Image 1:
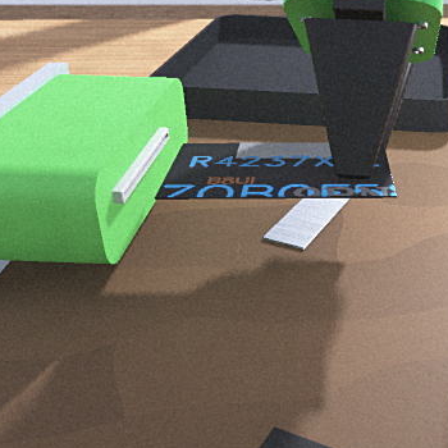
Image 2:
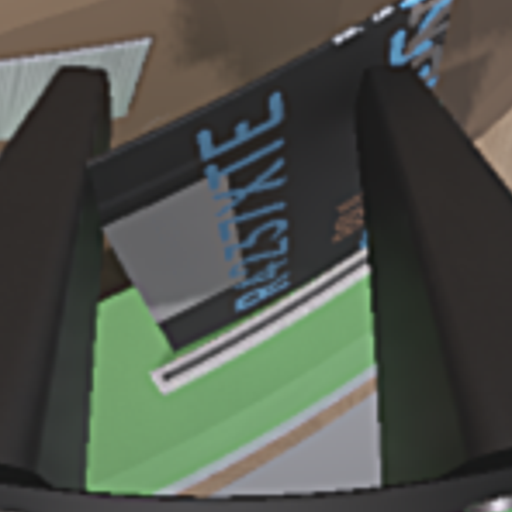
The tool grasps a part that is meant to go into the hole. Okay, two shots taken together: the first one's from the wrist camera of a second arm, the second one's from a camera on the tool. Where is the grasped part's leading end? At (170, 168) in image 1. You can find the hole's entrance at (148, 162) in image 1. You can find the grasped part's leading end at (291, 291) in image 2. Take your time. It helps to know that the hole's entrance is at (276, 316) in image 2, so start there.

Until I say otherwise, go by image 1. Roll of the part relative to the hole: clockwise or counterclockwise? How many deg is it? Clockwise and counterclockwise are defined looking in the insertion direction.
clockwise, 4 deg
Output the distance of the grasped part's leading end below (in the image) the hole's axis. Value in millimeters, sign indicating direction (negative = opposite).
2.2
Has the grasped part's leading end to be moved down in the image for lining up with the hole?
no
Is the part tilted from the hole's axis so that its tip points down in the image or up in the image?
down
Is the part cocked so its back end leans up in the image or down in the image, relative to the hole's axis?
up
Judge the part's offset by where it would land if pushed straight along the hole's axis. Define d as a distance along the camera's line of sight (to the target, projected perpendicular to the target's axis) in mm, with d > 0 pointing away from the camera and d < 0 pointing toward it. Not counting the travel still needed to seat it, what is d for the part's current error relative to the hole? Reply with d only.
-2.9
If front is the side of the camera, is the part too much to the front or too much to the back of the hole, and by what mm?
Too much to the front, 2.9 mm.
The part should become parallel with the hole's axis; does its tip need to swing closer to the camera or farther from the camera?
farther
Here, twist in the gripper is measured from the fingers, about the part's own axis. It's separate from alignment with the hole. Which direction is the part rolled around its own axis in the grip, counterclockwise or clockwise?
counterclockwise
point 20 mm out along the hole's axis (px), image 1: (198, 164)
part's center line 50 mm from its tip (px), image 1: (298, 168)
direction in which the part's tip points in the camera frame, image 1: [-1.00, 0.01, -0.06]
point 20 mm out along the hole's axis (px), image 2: (281, 284)
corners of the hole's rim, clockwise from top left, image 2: (161, 374), (373, 248), (379, 254), (166, 381)
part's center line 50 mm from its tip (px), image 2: (288, 194)
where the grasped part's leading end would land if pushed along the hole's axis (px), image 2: (288, 305)
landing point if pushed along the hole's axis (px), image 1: (145, 167)
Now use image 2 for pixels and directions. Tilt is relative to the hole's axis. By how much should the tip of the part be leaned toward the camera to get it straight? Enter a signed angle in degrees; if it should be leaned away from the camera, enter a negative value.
3°
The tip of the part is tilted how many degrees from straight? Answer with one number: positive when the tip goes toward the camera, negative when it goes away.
-3°
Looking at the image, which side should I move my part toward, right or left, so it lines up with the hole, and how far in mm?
Left, 2.1 mm
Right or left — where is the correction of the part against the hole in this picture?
Left
